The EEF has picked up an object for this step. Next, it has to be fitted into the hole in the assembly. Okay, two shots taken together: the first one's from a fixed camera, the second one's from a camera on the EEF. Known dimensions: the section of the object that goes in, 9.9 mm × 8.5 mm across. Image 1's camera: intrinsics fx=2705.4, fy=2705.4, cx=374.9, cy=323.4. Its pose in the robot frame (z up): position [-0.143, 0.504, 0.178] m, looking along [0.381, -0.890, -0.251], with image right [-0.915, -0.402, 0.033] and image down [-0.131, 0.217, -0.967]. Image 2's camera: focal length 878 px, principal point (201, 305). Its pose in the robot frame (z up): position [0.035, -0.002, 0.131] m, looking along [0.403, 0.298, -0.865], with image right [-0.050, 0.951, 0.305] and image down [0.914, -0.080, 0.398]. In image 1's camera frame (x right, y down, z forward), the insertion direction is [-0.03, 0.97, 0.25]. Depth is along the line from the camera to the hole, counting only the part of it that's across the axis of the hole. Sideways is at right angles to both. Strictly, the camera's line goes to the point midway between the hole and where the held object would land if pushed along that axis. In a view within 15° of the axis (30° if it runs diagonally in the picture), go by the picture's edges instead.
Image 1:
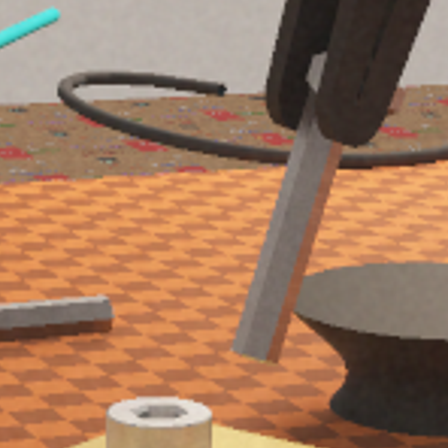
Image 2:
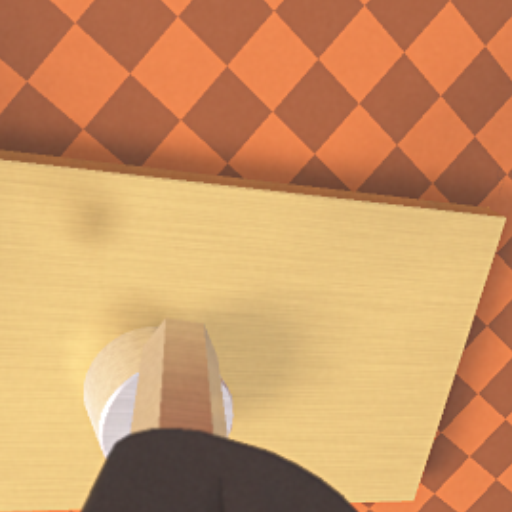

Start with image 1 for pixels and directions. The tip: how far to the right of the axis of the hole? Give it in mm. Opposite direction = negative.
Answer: 19
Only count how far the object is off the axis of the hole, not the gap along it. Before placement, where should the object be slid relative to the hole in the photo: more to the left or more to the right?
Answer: It should be slid more to the left.
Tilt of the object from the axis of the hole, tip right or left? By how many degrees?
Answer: Left, 16°
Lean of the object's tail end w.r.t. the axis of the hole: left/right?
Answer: Right
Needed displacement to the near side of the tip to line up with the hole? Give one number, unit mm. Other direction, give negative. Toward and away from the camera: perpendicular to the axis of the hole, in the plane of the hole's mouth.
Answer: -6
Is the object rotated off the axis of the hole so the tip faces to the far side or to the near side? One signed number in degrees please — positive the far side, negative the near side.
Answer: -11
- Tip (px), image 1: (253, 359)
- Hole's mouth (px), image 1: (159, 411)
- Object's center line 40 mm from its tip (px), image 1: (311, 169)
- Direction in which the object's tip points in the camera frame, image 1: [-0.29, 0.96, 0.04]
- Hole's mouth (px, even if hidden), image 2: (168, 425)
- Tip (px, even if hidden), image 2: (180, 350)
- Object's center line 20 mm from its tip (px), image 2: (180, 406)
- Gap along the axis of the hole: 13 mm
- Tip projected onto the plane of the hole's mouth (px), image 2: (154, 309)
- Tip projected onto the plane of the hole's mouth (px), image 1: (251, 422)
